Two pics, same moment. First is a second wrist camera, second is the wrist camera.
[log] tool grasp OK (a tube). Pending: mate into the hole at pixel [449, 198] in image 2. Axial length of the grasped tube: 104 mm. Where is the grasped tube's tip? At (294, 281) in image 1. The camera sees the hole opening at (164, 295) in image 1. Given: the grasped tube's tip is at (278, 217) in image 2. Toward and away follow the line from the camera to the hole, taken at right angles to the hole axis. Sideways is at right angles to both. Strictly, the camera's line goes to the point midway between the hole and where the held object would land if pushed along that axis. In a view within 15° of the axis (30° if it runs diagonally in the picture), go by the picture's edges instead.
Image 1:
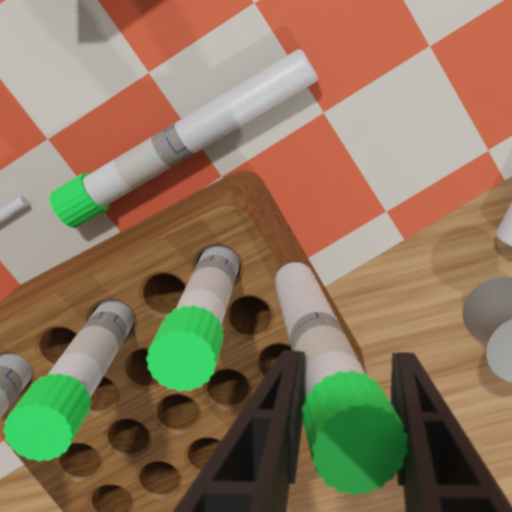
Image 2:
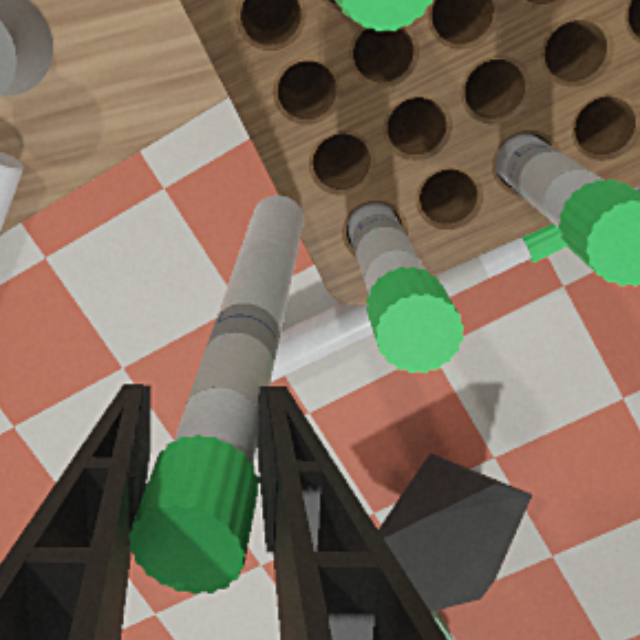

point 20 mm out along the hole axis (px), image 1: (148, 323)
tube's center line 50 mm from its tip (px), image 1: (315, 335)
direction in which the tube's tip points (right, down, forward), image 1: [-0.19, -0.16, 0.97]
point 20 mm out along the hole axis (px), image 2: (470, 223)
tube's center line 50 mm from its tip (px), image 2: (247, 328)
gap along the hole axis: 2 mm
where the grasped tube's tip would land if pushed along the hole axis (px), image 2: (278, 214)
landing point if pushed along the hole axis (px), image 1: (294, 278)

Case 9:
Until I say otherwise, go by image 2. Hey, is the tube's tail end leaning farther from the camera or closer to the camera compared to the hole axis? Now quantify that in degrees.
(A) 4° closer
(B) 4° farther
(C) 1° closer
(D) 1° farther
B

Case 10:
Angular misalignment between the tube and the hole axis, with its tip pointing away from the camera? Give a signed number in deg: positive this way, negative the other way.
-4

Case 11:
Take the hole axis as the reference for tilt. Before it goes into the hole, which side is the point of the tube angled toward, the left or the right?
It's angled toward the right.

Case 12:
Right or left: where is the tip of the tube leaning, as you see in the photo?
right

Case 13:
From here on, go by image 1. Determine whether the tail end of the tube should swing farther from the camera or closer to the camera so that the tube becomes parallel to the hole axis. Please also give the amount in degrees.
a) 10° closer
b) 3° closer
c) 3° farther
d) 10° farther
d

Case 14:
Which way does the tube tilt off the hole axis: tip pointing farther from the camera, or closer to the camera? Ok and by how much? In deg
farther, 10°
